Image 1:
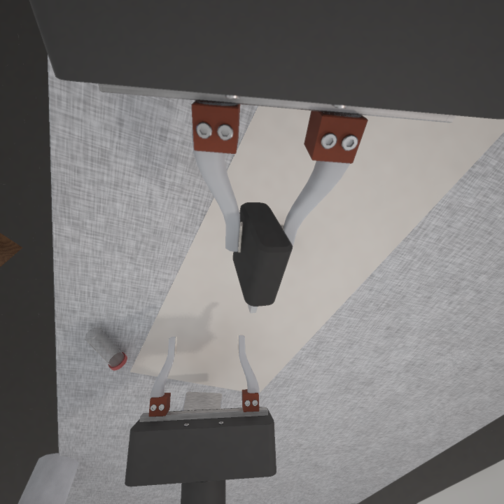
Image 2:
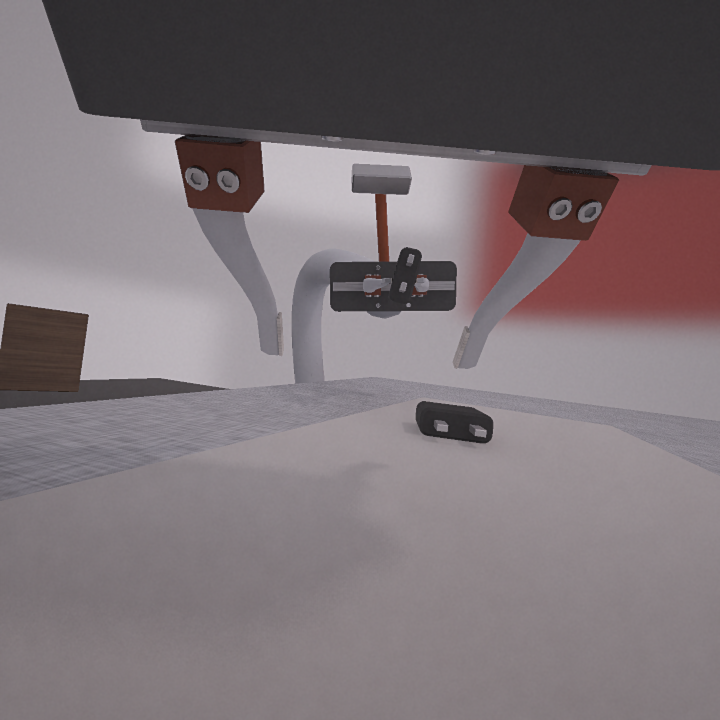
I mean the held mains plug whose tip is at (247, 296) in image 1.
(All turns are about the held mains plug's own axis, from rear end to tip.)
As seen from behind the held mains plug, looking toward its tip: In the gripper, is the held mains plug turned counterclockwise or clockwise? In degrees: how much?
counterclockwise, 15°
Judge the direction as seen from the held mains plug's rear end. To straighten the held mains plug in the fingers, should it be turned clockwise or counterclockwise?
clockwise
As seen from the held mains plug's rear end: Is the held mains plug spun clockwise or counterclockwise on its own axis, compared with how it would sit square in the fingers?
counterclockwise
